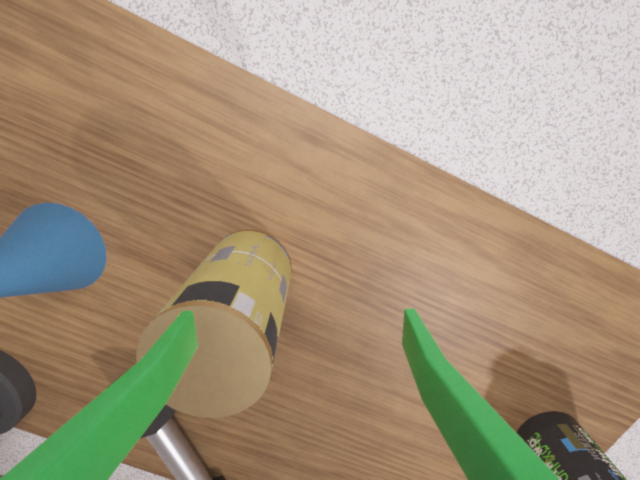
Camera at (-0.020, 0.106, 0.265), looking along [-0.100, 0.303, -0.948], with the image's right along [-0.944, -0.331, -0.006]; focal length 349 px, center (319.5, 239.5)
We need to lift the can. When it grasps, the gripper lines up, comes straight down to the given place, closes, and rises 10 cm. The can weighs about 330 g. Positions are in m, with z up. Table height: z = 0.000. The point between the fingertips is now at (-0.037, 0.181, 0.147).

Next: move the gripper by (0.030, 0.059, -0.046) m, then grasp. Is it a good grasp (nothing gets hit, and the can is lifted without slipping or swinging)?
Yes

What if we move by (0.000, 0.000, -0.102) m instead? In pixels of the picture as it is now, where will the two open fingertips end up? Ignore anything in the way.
(248, 243) and (369, 242)

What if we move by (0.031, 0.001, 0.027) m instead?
(68, 351) and (327, 349)

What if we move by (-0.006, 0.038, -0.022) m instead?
(207, 370) and (373, 369)

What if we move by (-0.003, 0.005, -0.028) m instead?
(220, 306) and (392, 304)
